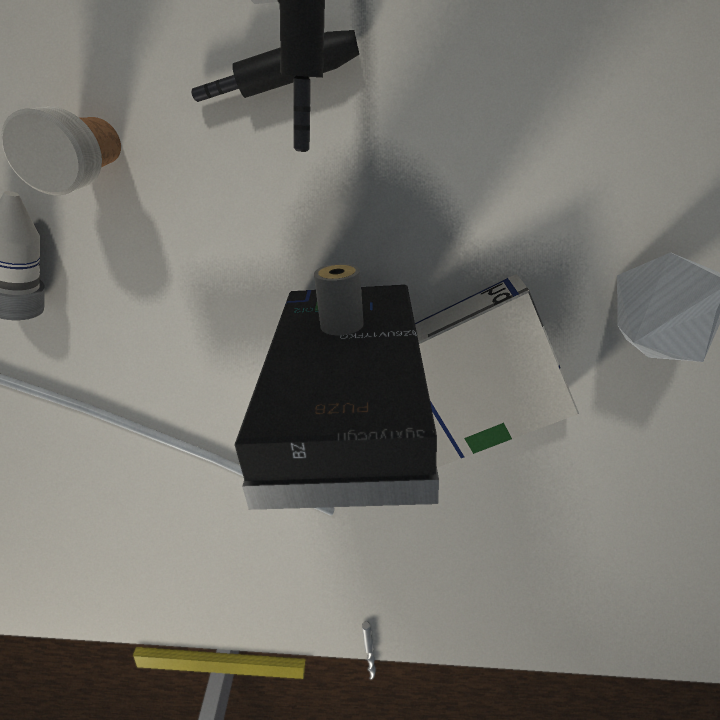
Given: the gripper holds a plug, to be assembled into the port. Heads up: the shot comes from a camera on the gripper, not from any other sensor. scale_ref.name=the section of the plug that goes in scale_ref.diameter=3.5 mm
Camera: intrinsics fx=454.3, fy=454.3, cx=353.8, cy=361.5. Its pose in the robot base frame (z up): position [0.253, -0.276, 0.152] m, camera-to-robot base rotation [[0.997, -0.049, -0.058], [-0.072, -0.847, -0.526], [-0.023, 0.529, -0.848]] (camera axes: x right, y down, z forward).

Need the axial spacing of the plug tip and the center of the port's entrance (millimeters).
27.9 mm

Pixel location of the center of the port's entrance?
(336, 271)

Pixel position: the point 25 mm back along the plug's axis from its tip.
(302, 8)

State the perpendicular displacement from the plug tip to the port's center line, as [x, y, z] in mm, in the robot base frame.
[5.3, 0.0, 1.0]

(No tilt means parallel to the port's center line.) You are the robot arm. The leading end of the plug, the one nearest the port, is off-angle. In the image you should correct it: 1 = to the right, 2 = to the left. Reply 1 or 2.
1

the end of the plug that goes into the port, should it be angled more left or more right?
right

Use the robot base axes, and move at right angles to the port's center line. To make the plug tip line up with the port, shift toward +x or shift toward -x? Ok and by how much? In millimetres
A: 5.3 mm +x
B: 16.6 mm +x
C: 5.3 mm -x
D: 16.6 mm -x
A

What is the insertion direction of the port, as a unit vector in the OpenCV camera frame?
[0.07, 0.85, 0.53]

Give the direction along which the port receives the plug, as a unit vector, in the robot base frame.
[0.00, -1.00, 0.00]

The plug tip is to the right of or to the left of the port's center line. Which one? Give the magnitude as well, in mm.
left, 5.1 mm

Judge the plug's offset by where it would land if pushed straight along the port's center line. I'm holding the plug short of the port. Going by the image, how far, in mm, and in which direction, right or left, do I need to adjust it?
5.1 mm, right

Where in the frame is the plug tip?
(301, 151)

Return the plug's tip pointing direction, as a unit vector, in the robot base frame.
[-0.14, -0.99, 0.00]

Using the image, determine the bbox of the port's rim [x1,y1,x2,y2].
[328, 268, 344, 274]

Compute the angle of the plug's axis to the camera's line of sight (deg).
82.7°

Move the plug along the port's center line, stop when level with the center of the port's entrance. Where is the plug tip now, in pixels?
(316, 271)

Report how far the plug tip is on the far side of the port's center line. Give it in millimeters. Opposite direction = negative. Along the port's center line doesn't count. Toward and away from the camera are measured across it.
1.6

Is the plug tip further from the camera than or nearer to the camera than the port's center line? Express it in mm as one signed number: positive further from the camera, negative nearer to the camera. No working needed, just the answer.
1.6
